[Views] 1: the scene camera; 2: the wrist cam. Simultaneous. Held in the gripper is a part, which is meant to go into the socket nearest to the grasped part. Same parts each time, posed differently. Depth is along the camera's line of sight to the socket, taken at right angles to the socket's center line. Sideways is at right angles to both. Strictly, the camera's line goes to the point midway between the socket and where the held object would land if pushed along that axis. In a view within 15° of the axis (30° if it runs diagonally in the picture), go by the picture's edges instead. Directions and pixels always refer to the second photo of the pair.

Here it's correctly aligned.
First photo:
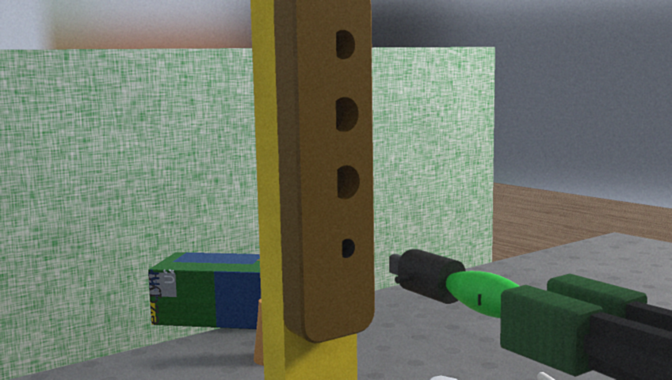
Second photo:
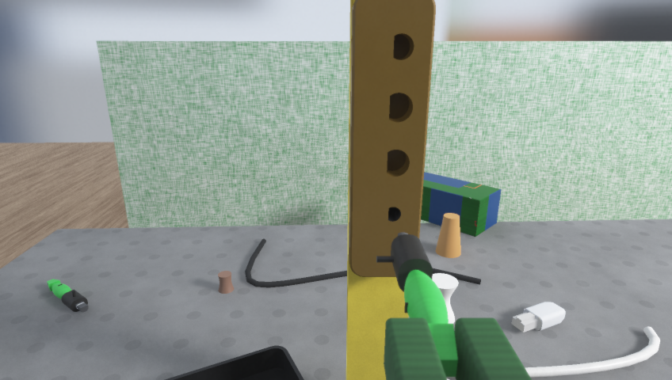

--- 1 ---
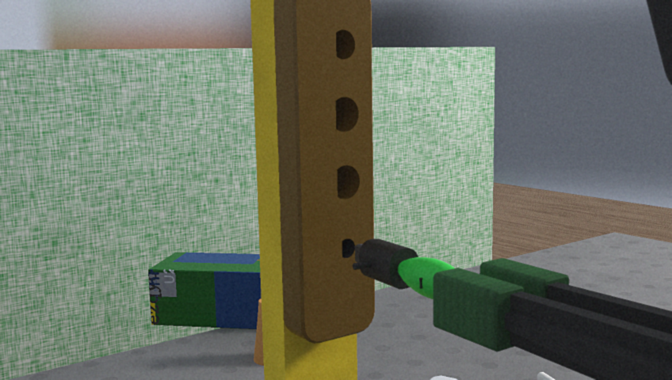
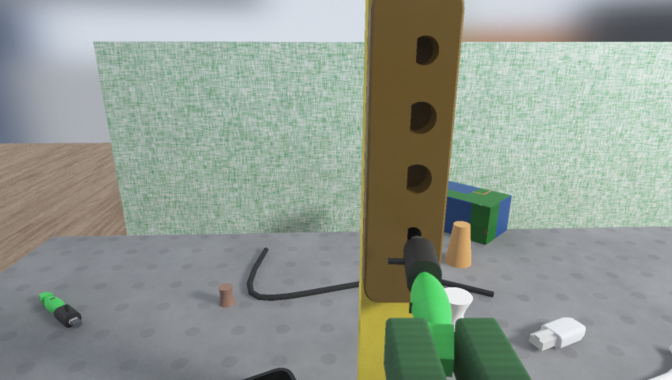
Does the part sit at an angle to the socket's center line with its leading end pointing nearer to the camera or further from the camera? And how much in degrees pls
3° further

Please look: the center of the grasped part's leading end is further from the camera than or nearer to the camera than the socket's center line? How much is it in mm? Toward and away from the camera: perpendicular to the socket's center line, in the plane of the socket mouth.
0.2 mm further

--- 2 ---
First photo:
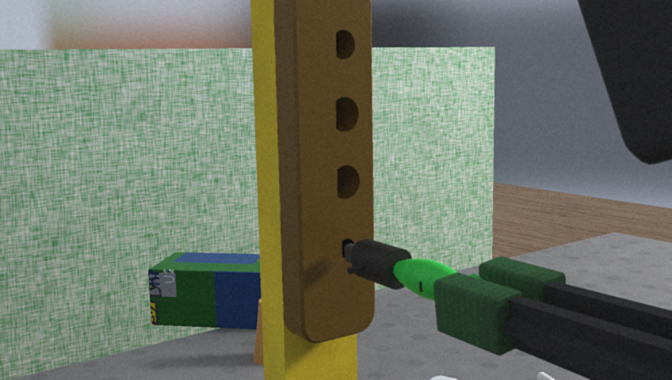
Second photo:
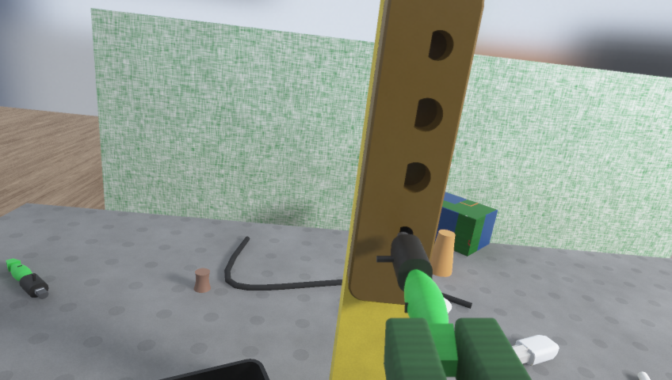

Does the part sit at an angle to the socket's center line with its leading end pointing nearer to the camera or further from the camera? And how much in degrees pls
0°

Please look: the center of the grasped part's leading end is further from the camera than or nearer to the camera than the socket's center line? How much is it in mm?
0.0 mm

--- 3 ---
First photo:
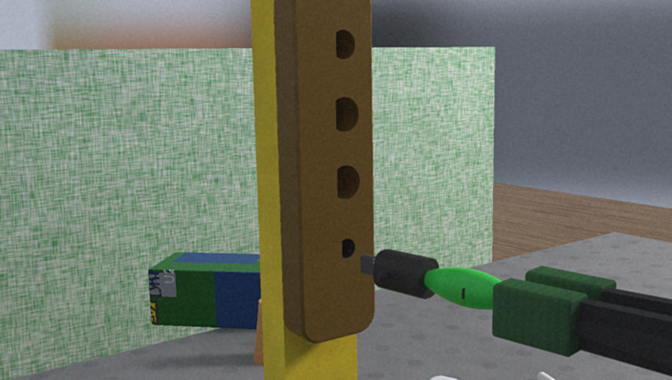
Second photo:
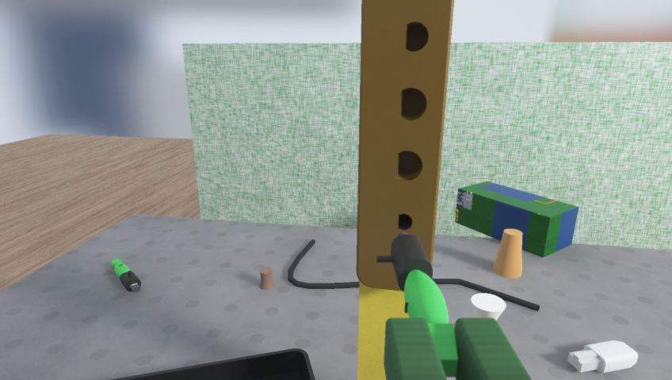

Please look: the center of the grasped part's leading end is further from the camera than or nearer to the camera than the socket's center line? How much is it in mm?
3.4 mm further

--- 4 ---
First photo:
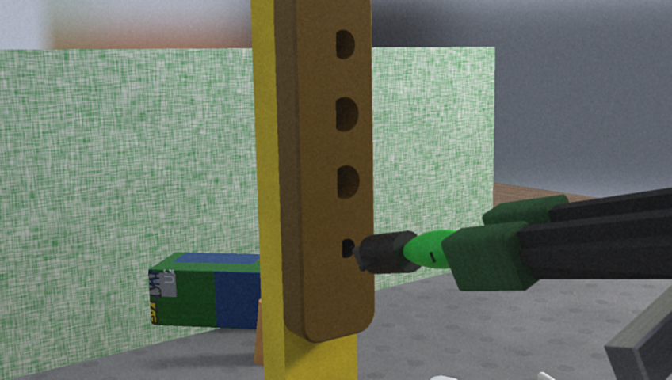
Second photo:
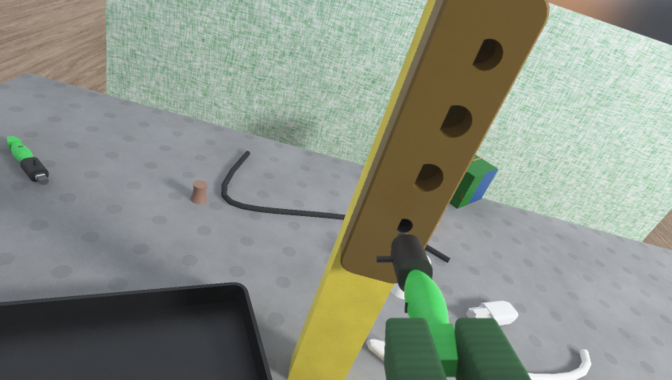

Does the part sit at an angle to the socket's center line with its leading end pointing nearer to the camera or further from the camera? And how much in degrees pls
12° further

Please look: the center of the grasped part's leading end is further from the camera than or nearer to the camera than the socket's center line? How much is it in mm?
0.1 mm further
